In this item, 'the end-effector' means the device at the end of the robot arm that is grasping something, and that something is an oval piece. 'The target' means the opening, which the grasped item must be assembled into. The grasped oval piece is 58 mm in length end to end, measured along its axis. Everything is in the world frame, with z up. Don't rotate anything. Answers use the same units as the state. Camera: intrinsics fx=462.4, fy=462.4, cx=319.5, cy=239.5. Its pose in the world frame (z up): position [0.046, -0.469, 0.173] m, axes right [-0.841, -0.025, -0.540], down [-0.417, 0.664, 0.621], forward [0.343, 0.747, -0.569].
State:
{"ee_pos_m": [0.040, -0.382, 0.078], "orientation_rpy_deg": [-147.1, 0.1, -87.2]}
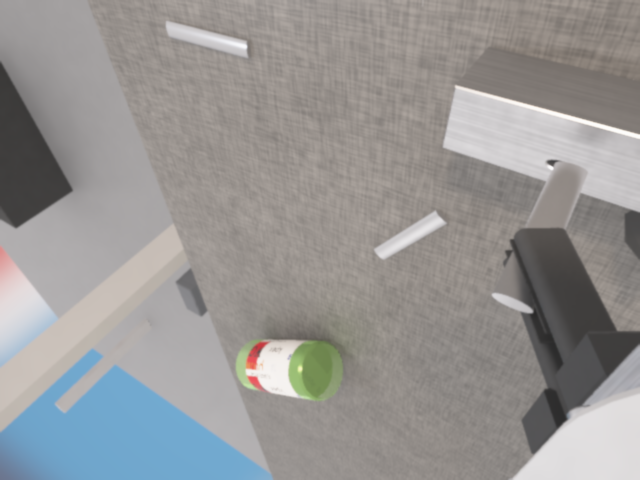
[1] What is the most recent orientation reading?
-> [-147.1, 0.1, -87.2]
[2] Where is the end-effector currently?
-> [0.040, -0.382, 0.078]
